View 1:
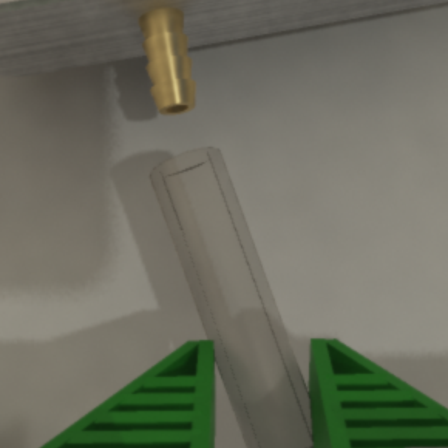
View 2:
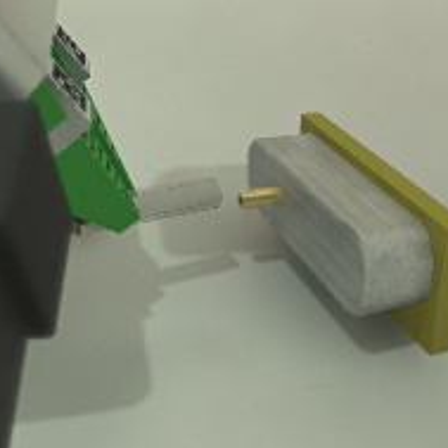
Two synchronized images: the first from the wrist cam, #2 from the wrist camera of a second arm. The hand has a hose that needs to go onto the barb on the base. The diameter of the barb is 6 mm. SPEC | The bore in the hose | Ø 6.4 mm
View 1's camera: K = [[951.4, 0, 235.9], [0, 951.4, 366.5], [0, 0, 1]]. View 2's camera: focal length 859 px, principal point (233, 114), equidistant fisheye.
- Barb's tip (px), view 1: (177, 108)
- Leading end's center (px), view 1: (184, 162)
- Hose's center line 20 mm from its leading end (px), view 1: (238, 313)
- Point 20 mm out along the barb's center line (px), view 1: (204, 261)
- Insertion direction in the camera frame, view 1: [-0.18, -0.98, 0.03]
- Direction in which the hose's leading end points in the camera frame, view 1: [-0.34, -0.94, 0.04]
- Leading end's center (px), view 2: (214, 191)
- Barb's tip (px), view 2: (240, 200)
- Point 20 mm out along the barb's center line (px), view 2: (173, 209)
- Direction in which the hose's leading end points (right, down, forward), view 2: [0.88, -0.13, 0.46]
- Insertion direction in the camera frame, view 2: [0.94, -0.09, 0.31]
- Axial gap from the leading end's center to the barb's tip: 8.0 mm
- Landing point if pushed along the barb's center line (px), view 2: (240, 188)
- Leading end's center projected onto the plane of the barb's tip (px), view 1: (173, 100)
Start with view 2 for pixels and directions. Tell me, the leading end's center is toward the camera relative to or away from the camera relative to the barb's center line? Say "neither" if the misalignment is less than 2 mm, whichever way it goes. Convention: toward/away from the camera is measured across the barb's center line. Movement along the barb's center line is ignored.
neither
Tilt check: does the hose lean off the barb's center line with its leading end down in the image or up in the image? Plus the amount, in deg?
4° up
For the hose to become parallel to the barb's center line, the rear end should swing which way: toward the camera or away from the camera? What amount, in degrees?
9° away
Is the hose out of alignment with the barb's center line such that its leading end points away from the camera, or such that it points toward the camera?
Away
